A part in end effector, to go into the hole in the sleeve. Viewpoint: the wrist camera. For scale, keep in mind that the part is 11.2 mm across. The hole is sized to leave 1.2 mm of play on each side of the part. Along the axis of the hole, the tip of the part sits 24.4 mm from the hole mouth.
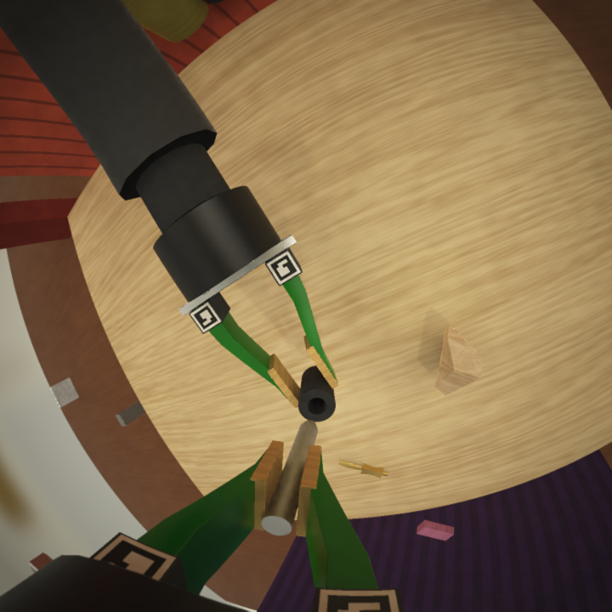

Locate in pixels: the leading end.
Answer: (310, 424)
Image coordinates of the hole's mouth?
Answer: (316, 406)
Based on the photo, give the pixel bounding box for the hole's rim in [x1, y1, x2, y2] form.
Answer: [307, 397, 326, 414]
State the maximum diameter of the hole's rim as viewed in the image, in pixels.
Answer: 20
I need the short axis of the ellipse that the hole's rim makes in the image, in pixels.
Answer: 17
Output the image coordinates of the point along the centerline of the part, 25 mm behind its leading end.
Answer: (303, 445)
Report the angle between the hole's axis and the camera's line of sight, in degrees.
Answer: 28
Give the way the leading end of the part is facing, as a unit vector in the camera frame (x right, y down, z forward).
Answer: [0.15, -0.07, 0.99]
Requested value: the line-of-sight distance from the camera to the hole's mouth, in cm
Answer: 20.3 cm
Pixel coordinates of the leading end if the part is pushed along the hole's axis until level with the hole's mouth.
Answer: (310, 406)
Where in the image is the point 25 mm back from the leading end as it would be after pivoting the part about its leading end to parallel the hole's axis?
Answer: (309, 448)
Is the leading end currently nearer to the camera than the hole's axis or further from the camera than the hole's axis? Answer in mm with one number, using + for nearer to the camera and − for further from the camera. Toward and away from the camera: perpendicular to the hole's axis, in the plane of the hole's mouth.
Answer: -0.3
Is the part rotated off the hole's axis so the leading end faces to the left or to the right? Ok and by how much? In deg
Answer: 7° right
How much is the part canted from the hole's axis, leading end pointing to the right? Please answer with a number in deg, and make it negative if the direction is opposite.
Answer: 7
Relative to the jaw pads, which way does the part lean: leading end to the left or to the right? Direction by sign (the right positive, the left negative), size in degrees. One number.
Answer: 3
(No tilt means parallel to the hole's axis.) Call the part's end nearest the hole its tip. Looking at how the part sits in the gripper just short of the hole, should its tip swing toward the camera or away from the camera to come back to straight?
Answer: Its tip should swing 4° toward the camera.
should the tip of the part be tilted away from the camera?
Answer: no
